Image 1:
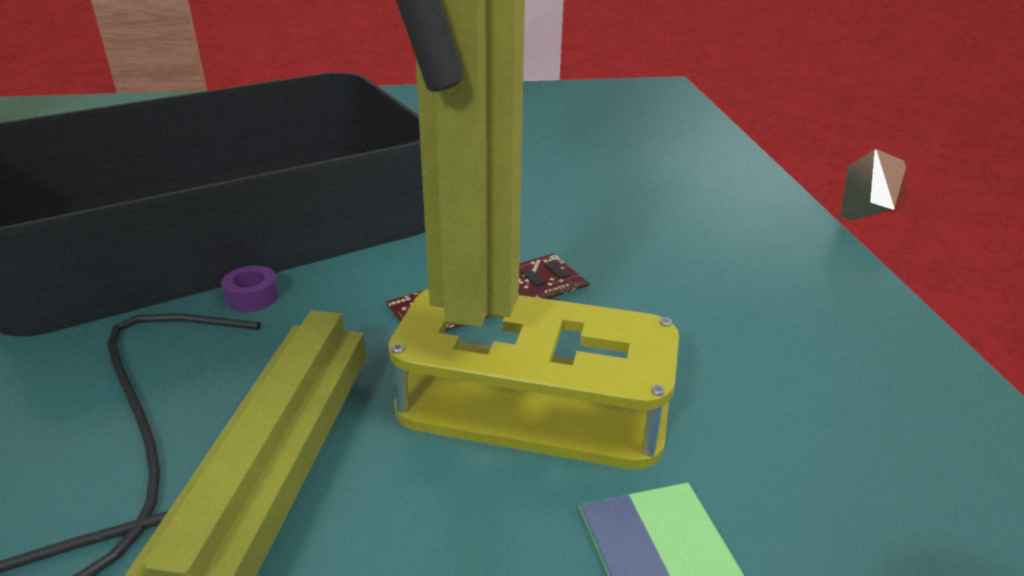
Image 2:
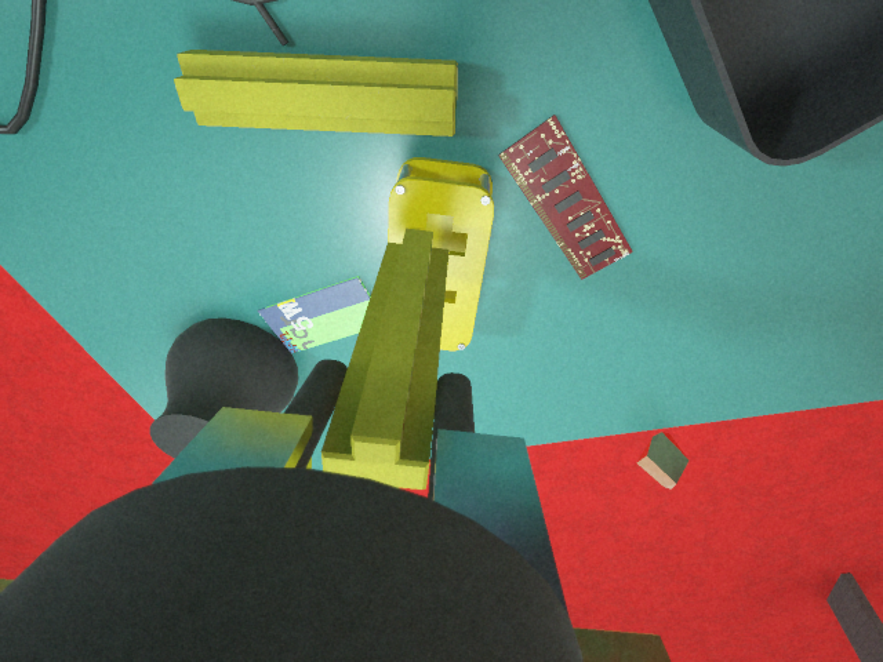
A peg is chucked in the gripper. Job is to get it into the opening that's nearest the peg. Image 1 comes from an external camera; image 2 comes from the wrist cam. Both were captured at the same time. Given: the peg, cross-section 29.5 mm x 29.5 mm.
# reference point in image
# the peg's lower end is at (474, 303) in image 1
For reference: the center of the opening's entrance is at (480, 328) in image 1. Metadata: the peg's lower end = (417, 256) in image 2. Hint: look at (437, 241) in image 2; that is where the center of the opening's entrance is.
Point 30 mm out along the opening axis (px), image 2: (433, 272)
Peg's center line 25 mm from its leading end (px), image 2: (412, 284)
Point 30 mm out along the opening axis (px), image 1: (480, 260)
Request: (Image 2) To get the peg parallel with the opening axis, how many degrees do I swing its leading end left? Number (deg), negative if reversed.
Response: 0
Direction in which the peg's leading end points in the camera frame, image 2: [0.04, -0.62, 0.78]
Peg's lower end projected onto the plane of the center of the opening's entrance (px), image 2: (421, 240)
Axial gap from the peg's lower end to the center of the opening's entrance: 17.2 mm
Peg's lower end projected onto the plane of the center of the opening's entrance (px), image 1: (475, 341)
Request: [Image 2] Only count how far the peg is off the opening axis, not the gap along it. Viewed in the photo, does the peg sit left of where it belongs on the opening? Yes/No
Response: Yes
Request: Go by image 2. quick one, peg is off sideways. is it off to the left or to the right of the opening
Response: to the left
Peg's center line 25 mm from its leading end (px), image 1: (473, 242)
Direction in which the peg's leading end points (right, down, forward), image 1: [-0.01, 0.84, 0.55]
